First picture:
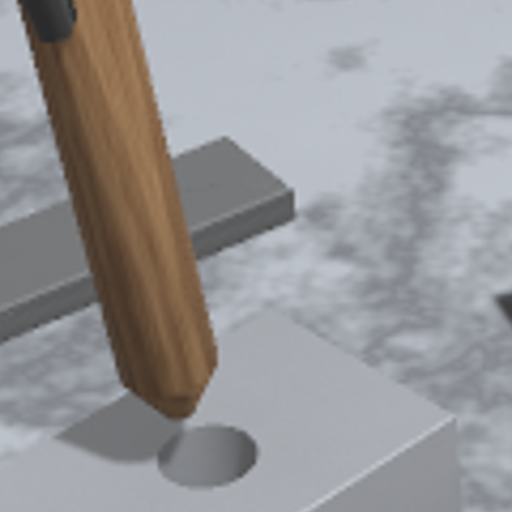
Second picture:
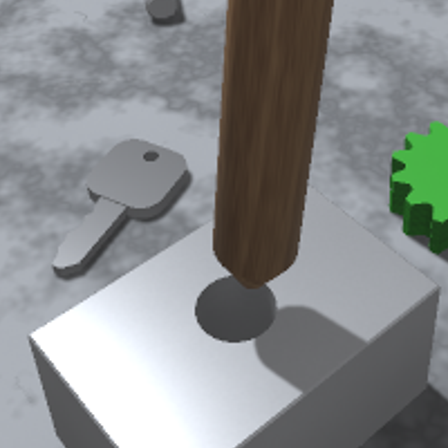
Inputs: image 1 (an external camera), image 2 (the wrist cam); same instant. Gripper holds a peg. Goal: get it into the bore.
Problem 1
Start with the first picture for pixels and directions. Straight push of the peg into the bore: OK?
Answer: Not yet. Swing the peg's rear end 6° to the right, pivoting on its tip. Shift the peg 3.0 mm to the right and 0.7 mm toward the viewer. Then slide it straight in.
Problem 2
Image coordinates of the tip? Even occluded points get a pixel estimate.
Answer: (180, 411)
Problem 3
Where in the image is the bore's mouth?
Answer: (207, 456)
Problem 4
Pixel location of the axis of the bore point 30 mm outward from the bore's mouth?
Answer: (186, 284)
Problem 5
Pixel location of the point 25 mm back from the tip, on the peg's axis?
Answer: (144, 270)
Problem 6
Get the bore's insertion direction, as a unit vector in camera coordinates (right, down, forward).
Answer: [0.03, 0.83, 0.56]
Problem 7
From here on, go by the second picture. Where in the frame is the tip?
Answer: (252, 279)
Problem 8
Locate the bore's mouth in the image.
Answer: (236, 307)
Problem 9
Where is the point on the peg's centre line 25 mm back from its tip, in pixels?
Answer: (262, 172)
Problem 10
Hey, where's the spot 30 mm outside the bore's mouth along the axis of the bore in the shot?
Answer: (228, 186)
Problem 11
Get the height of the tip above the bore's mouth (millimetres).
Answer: 8.0 mm
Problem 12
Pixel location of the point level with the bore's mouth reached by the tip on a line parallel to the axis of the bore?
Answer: (253, 309)
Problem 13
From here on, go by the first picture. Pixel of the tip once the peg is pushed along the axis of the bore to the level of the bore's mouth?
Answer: (186, 456)
